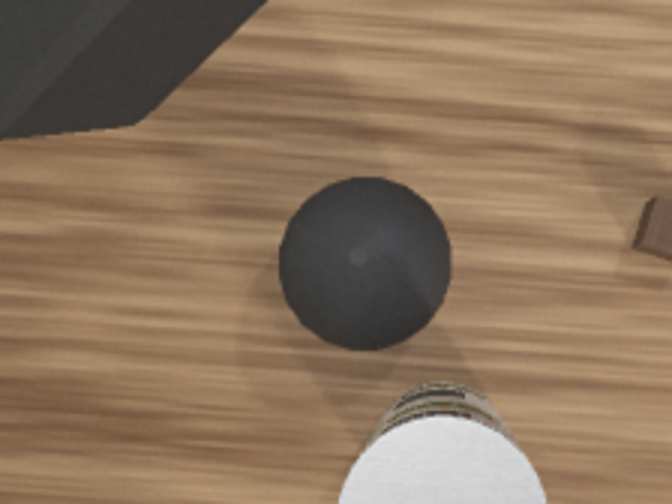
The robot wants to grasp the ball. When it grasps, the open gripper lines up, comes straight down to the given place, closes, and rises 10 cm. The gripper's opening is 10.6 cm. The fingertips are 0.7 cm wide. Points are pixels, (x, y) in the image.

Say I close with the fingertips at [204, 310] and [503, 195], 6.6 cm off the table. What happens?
The fingers miss it, and close on air.
